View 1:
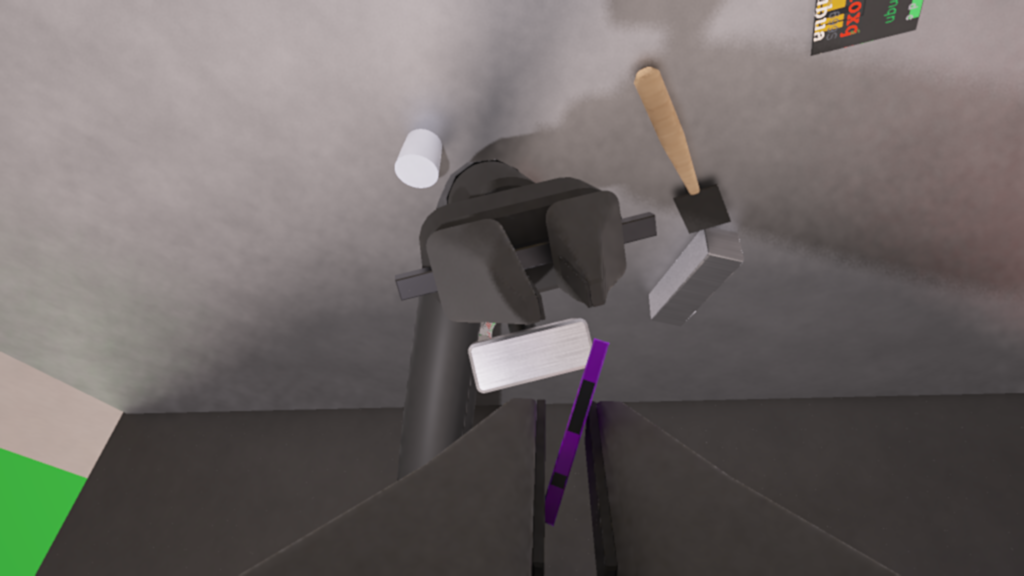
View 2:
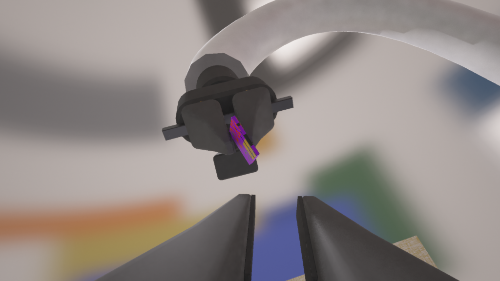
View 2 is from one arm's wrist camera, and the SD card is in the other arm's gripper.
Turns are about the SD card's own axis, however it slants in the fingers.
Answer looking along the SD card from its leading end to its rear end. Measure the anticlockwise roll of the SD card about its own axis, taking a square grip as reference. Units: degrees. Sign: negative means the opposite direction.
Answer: +17

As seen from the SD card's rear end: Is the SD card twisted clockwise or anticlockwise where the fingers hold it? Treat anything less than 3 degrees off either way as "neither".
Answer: clockwise

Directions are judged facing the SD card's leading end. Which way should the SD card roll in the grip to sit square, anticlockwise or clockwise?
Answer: clockwise
